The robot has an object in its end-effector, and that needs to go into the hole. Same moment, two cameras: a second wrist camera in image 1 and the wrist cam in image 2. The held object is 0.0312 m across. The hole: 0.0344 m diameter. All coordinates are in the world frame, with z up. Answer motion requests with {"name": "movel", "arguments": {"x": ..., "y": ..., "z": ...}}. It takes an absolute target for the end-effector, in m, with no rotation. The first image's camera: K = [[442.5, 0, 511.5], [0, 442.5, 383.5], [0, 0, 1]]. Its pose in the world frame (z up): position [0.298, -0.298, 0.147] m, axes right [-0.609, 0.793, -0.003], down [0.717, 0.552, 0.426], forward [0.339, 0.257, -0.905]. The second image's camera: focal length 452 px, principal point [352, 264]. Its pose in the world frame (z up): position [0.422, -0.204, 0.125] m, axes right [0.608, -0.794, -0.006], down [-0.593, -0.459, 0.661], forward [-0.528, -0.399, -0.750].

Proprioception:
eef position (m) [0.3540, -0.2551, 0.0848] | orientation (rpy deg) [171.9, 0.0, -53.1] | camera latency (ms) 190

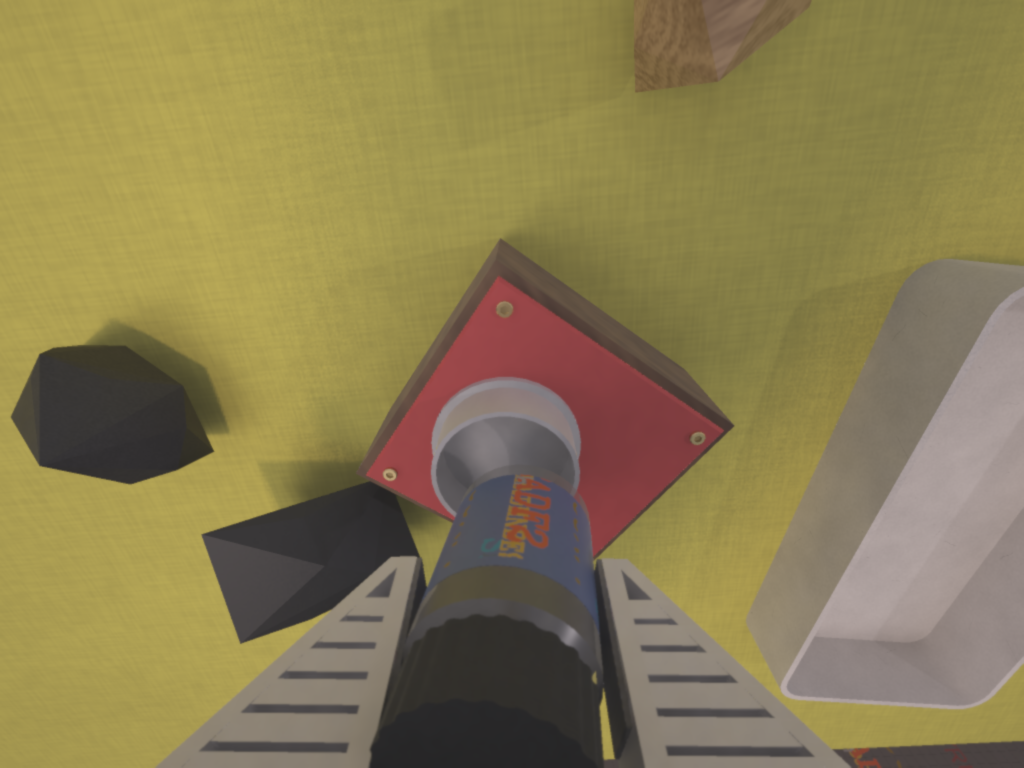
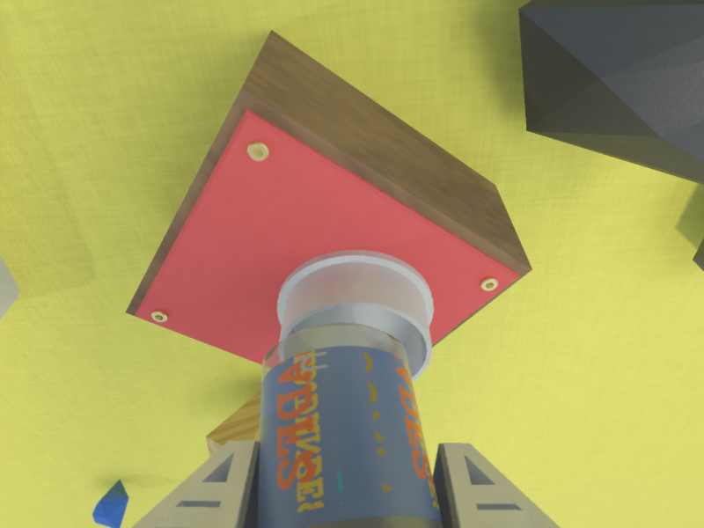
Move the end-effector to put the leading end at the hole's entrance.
{"name": "movel", "arguments": {"x": 0.3509, "y": -0.2632, "z": 0.0784}}
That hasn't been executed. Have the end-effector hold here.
{"name": "movel", "arguments": {"x": 0.3540, "y": -0.2551, "z": 0.0848}}
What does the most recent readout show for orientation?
[171.9, 0.0, -53.1]
